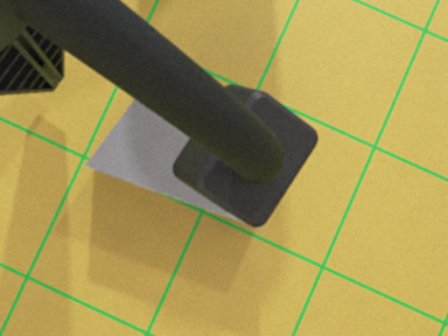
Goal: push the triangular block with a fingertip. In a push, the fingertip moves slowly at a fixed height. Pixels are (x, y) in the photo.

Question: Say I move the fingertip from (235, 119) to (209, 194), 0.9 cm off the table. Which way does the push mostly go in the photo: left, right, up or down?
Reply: down

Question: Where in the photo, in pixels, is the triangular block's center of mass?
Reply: (166, 159)

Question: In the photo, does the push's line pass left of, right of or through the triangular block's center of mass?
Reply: Right of it

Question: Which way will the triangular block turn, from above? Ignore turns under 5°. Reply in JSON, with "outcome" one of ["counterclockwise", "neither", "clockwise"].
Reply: {"outcome": "clockwise"}
